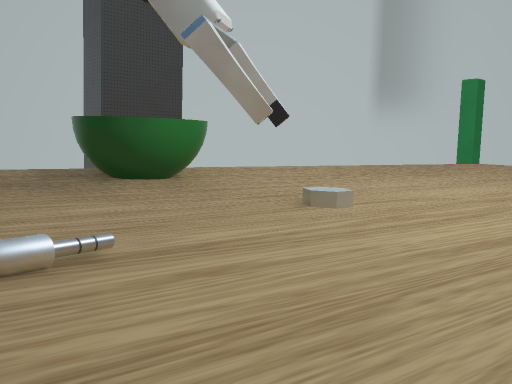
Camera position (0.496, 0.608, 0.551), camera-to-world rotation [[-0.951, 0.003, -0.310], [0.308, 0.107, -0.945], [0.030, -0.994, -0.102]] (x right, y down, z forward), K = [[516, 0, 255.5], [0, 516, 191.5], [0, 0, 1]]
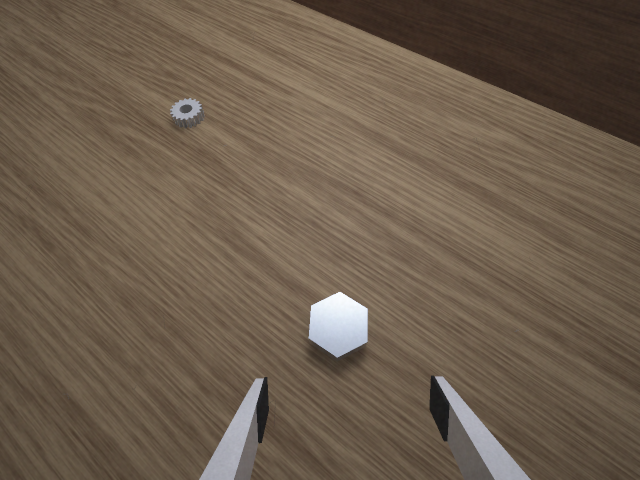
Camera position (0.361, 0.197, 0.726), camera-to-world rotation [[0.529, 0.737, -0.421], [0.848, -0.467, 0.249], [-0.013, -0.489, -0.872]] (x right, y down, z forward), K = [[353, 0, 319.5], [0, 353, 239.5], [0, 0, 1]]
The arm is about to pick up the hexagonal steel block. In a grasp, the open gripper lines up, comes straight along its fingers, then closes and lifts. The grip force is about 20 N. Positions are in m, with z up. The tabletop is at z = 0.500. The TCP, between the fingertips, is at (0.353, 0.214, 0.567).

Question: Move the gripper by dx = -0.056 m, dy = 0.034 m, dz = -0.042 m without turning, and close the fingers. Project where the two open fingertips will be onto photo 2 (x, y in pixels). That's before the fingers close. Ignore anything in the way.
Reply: (284, 283) and (394, 282)

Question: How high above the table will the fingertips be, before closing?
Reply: 0.025 m

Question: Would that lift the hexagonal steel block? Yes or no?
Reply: No

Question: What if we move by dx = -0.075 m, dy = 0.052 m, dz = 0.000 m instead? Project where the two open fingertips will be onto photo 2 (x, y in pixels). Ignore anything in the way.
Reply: (289, 211) and (413, 209)
